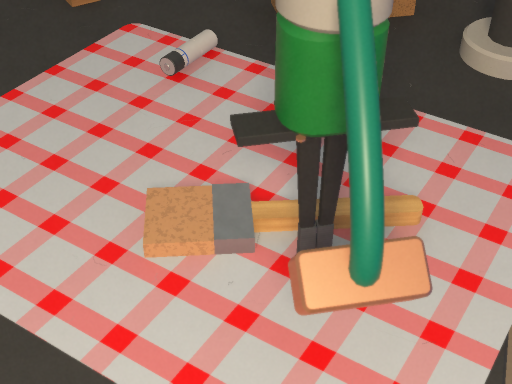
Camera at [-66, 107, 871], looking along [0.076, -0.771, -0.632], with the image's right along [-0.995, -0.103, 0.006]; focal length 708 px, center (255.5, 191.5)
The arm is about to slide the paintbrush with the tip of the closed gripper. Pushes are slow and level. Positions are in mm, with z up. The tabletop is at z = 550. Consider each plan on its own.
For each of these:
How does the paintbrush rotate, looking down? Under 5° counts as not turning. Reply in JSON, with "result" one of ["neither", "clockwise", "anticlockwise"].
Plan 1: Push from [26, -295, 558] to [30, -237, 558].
{"result": "anticlockwise"}
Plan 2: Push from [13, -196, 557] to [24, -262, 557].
{"result": "clockwise"}
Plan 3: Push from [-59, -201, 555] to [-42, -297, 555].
{"result": "anticlockwise"}
